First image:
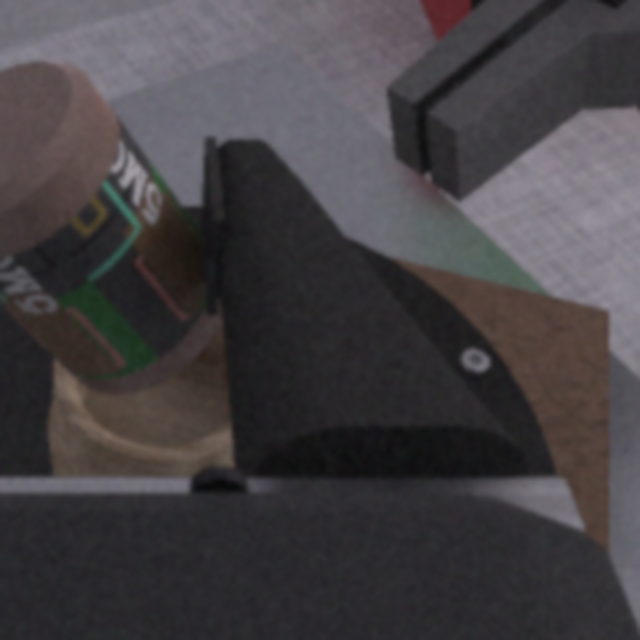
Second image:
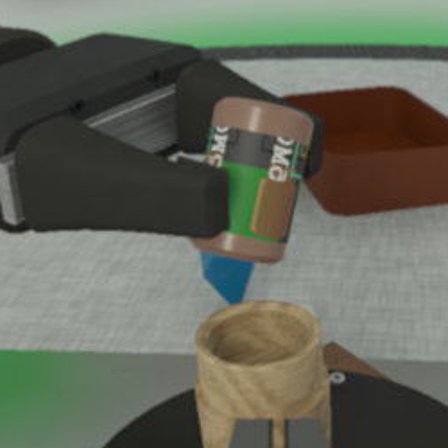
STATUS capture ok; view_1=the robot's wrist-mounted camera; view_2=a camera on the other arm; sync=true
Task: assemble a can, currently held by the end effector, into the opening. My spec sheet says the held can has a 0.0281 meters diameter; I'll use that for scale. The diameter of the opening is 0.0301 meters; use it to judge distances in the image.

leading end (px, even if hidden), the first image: (148, 318)
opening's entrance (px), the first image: (161, 363)
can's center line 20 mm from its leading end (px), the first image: (81, 238)
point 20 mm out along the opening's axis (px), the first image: (162, 288)
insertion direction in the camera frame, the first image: [0.01, 0.75, 0.66]
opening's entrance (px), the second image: (257, 331)
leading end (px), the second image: (234, 254)
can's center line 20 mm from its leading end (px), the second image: (249, 186)
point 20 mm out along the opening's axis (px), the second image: (252, 271)
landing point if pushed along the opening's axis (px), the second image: (241, 321)
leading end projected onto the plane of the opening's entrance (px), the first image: (149, 402)
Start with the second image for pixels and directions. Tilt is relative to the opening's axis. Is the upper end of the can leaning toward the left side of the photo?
No
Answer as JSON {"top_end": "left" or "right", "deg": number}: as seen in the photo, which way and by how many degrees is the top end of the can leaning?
{"top_end": "right", "deg": 17}
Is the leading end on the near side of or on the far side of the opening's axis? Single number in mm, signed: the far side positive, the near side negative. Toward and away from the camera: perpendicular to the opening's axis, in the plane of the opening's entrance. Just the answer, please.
7
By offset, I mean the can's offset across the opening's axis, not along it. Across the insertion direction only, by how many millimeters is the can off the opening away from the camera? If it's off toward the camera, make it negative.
+7 mm
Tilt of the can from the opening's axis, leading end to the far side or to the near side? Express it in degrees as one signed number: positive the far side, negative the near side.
-22
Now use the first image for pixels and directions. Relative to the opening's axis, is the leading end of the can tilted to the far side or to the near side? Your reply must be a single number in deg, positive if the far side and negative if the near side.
1
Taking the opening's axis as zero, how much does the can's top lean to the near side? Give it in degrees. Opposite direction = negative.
1
